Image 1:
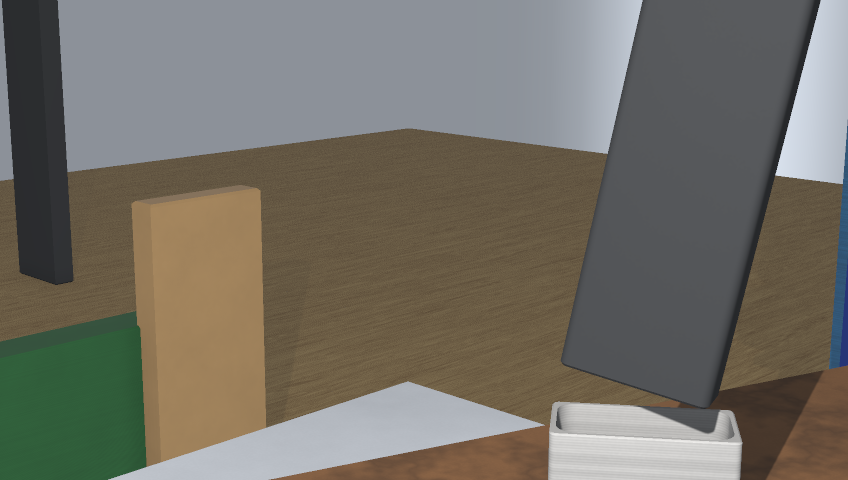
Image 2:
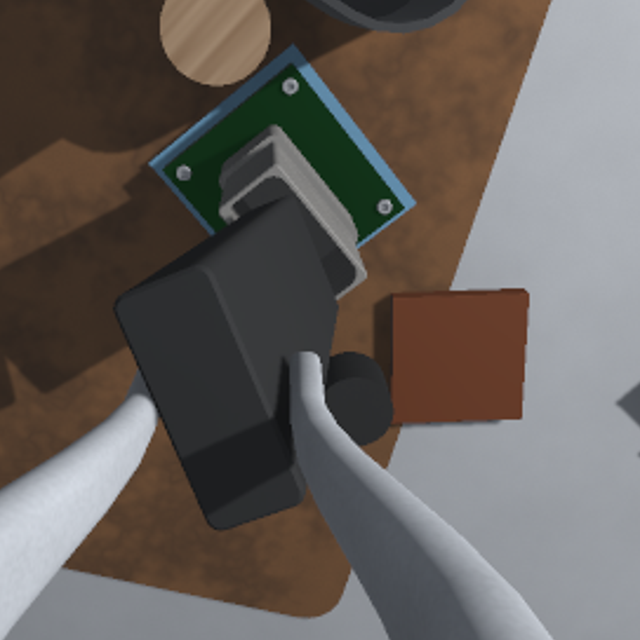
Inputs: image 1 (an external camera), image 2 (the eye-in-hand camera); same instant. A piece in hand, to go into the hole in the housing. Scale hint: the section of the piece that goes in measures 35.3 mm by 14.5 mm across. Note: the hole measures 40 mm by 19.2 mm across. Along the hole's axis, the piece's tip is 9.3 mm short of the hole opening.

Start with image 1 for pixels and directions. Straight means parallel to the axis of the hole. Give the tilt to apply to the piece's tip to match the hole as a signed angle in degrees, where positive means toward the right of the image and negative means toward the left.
+11°
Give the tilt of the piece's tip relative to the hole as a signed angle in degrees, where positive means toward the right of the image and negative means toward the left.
-11°
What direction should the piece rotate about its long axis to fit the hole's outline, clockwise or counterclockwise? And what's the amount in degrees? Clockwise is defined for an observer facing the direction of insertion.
counterclockwise, 16°
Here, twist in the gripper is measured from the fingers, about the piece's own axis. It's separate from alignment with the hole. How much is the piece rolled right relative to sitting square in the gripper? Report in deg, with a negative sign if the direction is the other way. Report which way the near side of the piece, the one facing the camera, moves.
+22
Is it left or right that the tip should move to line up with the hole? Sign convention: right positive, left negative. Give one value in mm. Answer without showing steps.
+1.6
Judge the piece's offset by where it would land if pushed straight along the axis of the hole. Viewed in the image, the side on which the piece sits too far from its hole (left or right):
Left
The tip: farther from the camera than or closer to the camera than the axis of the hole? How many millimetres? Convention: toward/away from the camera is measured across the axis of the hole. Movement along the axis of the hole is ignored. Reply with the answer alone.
farther, 1.8 mm
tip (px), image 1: (638, 380)
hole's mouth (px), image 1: (643, 421)
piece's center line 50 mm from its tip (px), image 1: (689, 170)
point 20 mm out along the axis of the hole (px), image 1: (647, 338)
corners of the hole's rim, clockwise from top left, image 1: (558, 402), (728, 411), (736, 441), (555, 431)
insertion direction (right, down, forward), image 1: [0.00, 0.98, 0.21]
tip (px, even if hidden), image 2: (292, 261)
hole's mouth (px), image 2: (293, 244)
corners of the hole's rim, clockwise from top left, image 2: (222, 212), (276, 169), (362, 276), (310, 315)
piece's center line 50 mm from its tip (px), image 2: (272, 296)
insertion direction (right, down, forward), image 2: [-0.02, -0.31, 0.95]
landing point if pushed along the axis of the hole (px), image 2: (291, 252)
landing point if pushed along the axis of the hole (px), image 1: (636, 418)
